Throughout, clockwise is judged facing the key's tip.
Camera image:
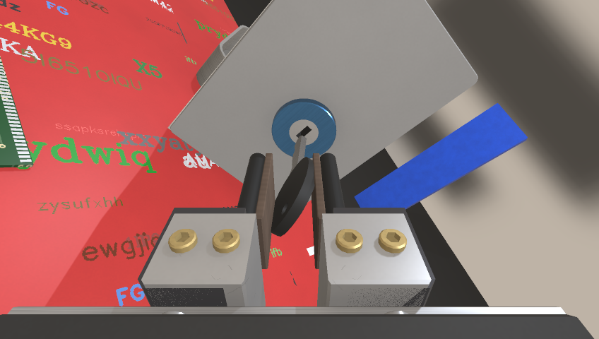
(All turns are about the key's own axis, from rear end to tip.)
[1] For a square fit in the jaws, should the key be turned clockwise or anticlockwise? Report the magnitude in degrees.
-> 31 deg clockwise

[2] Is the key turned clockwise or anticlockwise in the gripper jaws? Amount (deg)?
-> 31 deg anticlockwise
